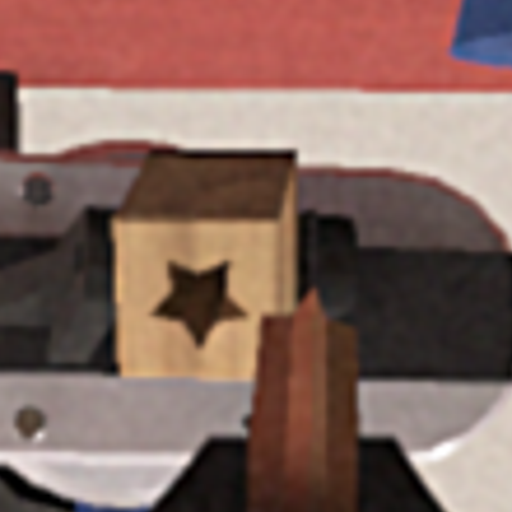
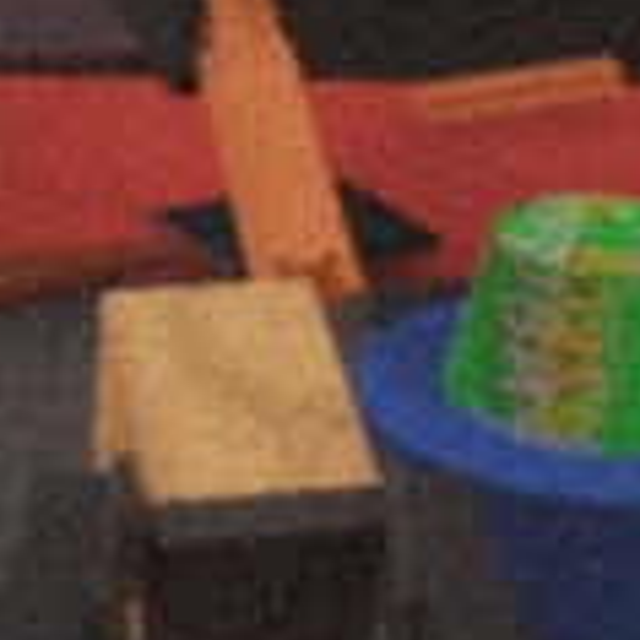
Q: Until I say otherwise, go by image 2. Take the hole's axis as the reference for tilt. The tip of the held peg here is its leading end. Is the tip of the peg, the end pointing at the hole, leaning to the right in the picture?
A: No
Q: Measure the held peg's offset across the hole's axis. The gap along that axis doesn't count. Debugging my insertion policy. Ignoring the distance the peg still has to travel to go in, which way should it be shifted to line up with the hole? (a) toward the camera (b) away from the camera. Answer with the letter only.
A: a
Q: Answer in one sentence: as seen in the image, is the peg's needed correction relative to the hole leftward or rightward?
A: Its needed correction is leftward.
